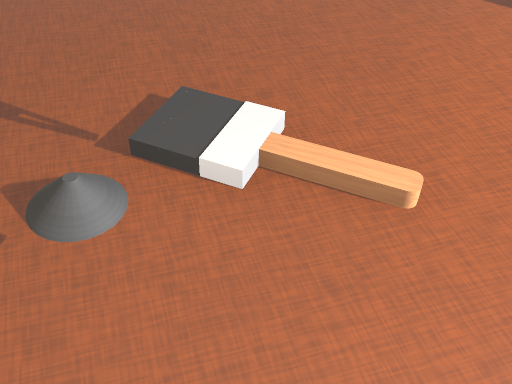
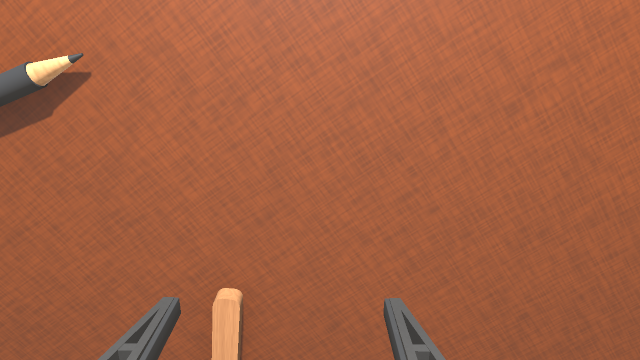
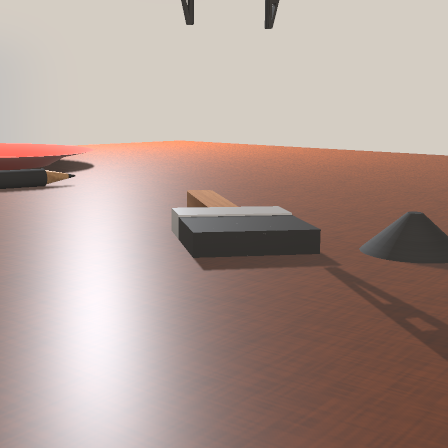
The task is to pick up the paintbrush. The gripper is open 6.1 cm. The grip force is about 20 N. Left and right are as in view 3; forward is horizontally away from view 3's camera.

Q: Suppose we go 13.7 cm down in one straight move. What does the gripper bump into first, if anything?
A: The table
